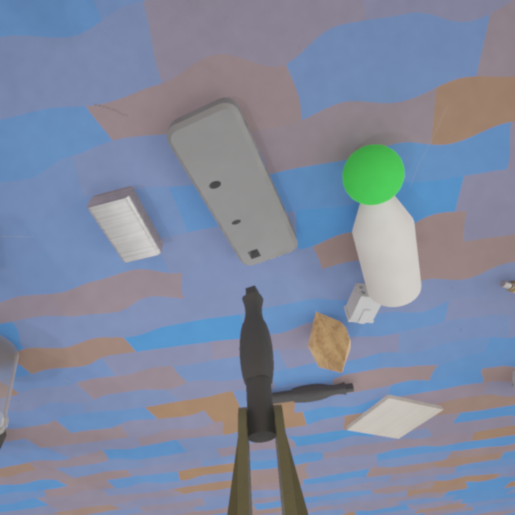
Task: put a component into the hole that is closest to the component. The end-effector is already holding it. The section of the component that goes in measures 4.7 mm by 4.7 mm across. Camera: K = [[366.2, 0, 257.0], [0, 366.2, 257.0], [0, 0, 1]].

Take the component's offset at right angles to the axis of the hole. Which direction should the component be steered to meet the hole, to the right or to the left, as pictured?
It should be steered to the right.
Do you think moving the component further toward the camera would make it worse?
No
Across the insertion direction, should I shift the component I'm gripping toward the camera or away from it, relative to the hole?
I should shift it toward the camera.
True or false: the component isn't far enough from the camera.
False
